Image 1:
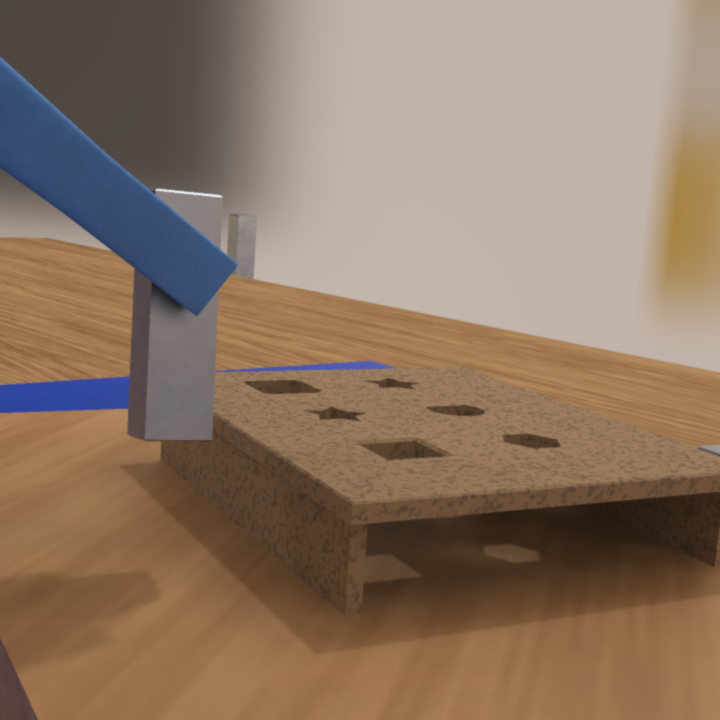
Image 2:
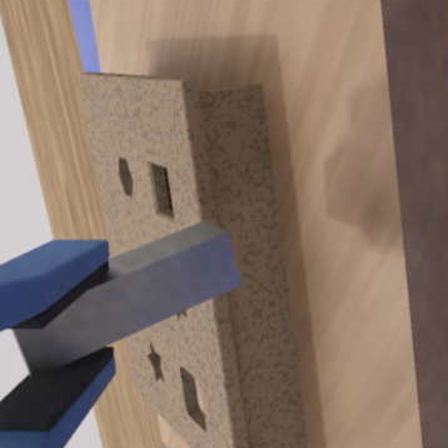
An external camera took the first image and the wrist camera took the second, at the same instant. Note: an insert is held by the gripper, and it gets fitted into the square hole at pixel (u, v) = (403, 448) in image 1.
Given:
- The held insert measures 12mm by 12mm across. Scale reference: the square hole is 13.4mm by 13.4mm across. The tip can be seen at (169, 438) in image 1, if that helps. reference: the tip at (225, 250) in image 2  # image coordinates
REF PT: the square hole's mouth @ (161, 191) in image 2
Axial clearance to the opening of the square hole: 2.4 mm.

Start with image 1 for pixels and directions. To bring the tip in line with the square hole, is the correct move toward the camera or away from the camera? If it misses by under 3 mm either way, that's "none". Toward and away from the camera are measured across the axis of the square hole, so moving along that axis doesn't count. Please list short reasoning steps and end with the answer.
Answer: Image 1: tip at (169, 438), square hole at (403, 448)
Image 2: tip at (225, 250), square hole at (161, 191)
Let g be the gap along the axis, d the offset away from image 1's camera, and s the offset to the right in image 1
s ≈ -43.0 mm
In image 1 it looks -1.8 mm out along the axis: 0.97 g + 0.24 d + 0.02 s = -1.8
In image 2 it looks 15.2 mm across the axis (down is positive): 0.8 d - 0.6 s = 15.2
Solving: g = 2.3 mm, d = -13.3 mm
Final answer: away

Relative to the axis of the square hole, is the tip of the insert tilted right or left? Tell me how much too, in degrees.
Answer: right, 1°

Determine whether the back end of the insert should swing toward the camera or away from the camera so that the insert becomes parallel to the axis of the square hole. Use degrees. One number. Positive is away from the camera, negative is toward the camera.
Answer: -10
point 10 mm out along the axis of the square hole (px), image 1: (407, 396)
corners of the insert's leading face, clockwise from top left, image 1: (127, 435), (191, 436), (212, 441), (144, 441)
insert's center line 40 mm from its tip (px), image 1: (178, 213)
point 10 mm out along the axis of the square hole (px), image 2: (122, 200)
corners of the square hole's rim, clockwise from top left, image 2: (148, 163), (166, 169), (174, 221), (156, 212)
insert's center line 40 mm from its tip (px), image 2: (31, 333)
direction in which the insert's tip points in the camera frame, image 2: [0.82, -0.34, 0.47]
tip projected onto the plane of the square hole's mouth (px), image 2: (236, 248)
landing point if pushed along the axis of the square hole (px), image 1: (168, 452)

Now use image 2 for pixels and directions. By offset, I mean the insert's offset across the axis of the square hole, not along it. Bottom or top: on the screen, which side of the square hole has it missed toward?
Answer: bottom

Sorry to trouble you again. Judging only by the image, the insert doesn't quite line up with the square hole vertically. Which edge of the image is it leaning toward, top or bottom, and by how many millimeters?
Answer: Bottom, 16.9 mm
